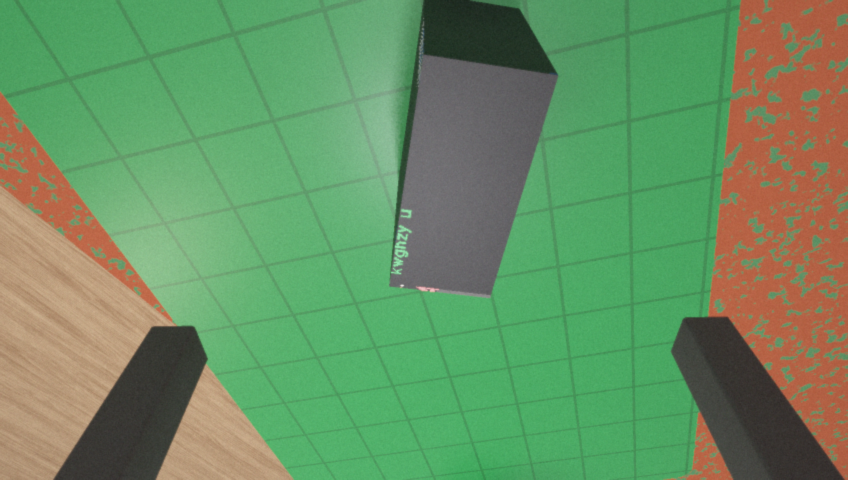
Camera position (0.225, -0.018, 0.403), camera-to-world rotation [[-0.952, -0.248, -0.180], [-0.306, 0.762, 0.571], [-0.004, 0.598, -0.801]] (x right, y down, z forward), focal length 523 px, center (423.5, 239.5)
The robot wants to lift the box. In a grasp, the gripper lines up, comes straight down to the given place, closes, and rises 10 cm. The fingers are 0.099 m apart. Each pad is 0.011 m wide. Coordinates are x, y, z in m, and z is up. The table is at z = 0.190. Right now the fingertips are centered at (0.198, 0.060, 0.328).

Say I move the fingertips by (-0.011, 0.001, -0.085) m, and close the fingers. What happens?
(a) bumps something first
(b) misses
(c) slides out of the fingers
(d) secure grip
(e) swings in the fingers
d

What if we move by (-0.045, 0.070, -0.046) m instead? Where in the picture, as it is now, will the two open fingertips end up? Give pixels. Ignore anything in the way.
(355, 396) and (623, 392)

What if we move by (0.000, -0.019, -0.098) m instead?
(305, 87) and (598, 80)
